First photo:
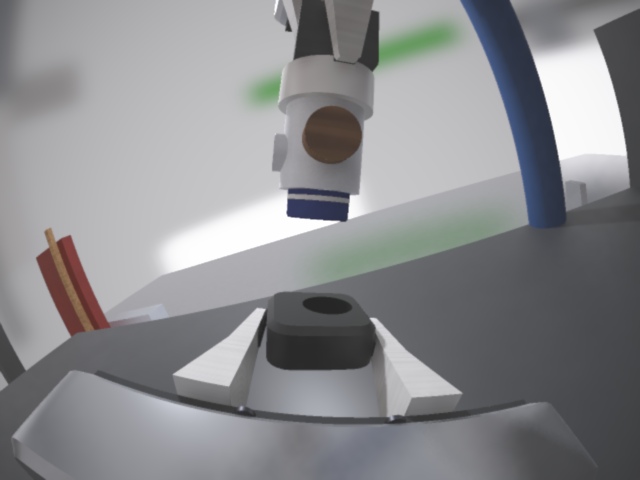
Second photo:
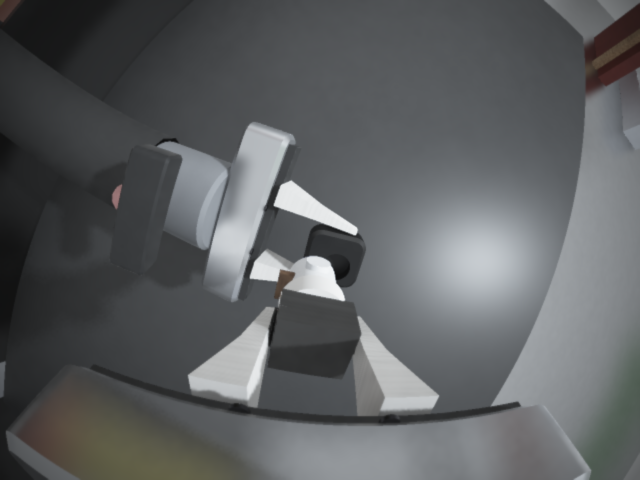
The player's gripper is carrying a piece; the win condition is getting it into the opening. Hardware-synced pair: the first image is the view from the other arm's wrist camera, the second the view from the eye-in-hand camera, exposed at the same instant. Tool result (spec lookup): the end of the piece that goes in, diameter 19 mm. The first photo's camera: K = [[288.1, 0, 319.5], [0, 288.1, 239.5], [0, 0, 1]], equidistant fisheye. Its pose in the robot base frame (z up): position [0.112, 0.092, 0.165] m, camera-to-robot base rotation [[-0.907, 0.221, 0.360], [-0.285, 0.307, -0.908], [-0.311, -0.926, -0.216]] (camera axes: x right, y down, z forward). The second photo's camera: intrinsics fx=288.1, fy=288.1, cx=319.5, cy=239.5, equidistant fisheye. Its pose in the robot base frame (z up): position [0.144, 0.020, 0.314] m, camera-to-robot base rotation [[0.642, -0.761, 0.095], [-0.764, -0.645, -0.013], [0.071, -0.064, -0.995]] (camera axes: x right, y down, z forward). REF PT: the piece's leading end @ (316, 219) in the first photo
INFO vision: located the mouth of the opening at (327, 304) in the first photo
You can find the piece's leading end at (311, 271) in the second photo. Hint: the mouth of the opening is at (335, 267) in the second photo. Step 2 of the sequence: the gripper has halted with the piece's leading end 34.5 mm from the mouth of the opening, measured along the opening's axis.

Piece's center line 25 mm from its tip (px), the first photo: (323, 138)
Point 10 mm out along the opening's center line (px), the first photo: (329, 280)
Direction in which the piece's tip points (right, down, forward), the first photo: [-0.08, 0.99, 0.11]
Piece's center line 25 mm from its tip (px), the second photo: (311, 293)
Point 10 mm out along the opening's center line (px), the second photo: (336, 273)
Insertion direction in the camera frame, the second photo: [0.00, -0.33, 0.94]
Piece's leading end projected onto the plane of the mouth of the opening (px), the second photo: (312, 248)
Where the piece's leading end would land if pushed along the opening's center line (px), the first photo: (308, 324)

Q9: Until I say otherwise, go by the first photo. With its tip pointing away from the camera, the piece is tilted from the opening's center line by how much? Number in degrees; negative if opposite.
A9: -2

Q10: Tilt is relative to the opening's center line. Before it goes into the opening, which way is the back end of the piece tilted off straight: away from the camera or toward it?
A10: The back end is tilted 2° away from the camera.

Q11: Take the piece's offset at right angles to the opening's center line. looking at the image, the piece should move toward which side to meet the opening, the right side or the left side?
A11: the right side

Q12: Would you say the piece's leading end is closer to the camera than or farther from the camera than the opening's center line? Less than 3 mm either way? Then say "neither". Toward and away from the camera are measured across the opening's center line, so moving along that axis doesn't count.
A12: Closer

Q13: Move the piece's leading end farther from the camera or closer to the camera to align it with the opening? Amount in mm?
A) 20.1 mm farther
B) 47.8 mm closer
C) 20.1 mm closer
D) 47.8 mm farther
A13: A

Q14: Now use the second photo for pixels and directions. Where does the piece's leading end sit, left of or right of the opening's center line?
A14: Left

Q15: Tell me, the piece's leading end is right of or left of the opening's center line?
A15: Left
